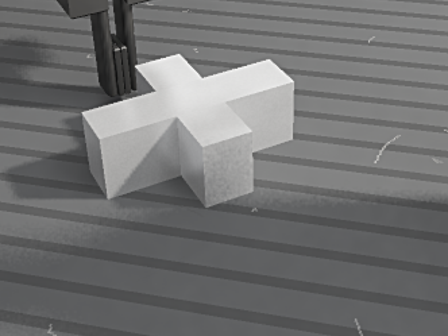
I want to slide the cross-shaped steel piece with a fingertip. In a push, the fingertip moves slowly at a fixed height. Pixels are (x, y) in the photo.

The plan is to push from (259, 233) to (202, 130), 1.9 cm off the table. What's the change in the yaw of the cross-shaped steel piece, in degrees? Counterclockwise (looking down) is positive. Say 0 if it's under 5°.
0
